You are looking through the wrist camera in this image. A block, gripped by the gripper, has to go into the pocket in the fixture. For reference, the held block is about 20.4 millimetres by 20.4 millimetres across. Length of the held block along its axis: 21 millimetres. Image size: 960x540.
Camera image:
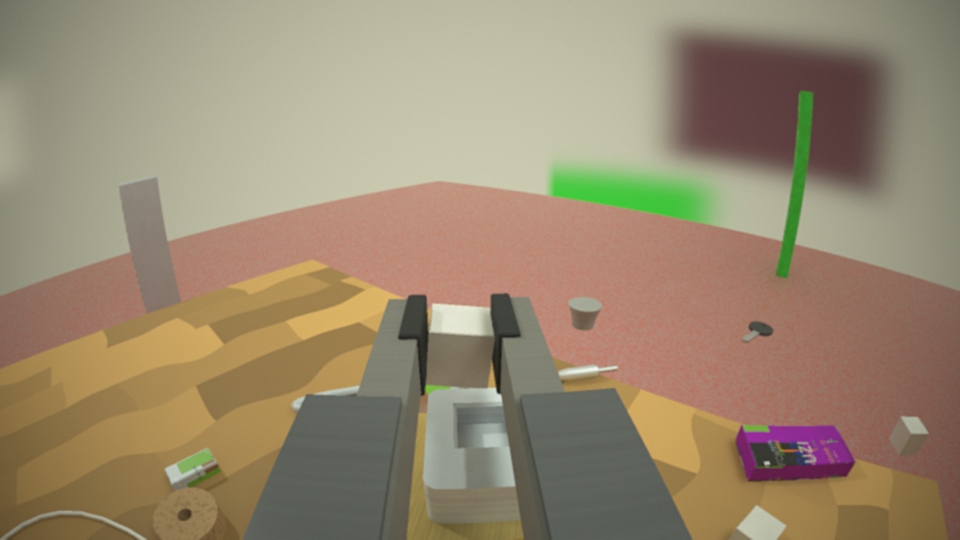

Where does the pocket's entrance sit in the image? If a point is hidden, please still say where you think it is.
[488, 423]

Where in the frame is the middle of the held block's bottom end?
[456, 370]

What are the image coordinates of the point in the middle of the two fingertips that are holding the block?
[459, 322]

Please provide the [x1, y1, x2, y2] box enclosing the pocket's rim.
[456, 402, 523, 445]

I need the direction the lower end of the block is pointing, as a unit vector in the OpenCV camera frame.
[-0.10, 0.93, 0.35]

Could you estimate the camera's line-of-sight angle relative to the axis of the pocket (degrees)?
48 degrees

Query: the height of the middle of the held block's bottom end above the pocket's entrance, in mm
16 mm

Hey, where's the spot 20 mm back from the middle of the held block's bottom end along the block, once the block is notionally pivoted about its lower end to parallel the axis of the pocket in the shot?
[455, 320]

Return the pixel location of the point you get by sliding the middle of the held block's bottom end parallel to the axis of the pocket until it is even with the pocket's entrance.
[457, 406]

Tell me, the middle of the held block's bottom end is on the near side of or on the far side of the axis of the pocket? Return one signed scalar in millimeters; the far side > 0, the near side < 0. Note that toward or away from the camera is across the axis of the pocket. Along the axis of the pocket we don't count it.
+10

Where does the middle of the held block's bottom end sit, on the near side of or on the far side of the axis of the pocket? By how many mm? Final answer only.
Far side, 10 mm

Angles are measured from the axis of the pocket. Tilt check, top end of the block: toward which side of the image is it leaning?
Right

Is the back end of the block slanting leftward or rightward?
It slants rightward.
